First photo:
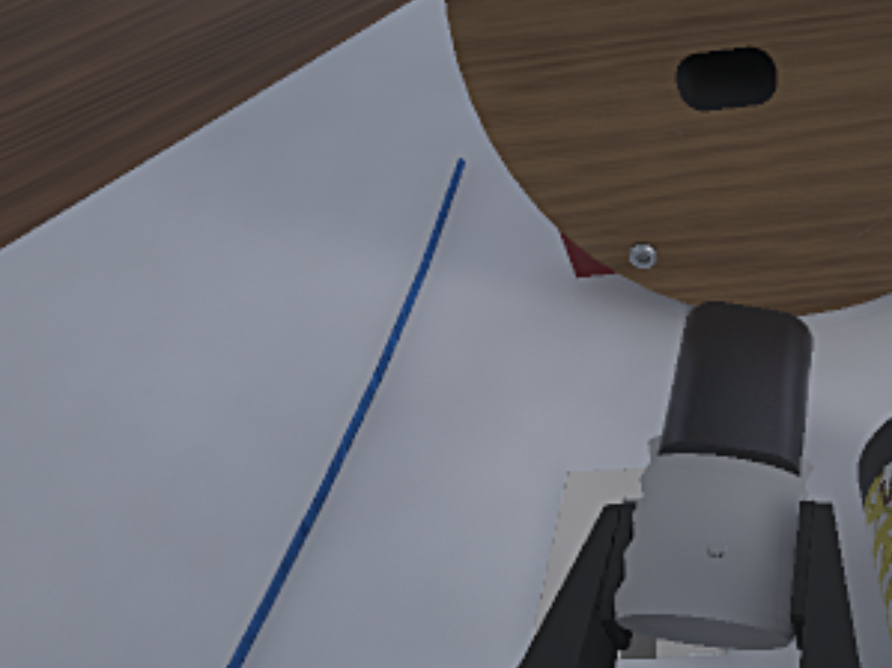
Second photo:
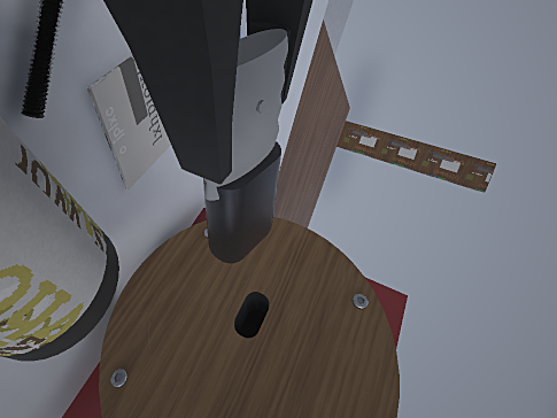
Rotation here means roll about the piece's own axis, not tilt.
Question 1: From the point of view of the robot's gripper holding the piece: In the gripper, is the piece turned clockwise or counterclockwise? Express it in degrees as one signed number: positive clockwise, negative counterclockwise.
14.2
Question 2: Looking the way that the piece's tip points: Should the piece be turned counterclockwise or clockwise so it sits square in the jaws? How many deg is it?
14.2 deg counterclockwise
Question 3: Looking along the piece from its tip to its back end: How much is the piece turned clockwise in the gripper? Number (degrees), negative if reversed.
-14.2
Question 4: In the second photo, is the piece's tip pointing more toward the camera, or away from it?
Away
